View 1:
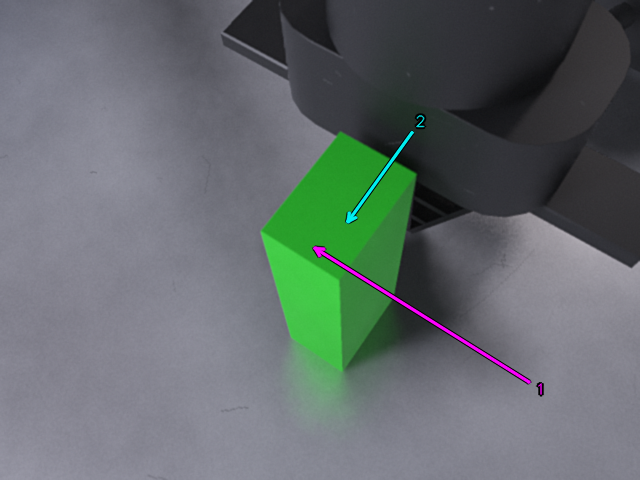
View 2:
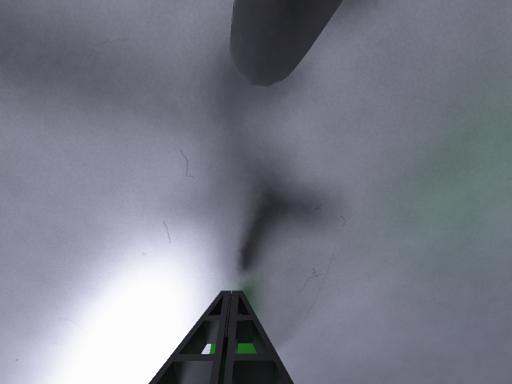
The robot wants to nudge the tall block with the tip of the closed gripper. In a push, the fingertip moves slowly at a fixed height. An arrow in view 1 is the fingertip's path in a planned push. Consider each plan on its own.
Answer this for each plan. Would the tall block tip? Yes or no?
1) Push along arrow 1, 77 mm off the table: Yes
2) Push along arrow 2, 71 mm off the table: Yes
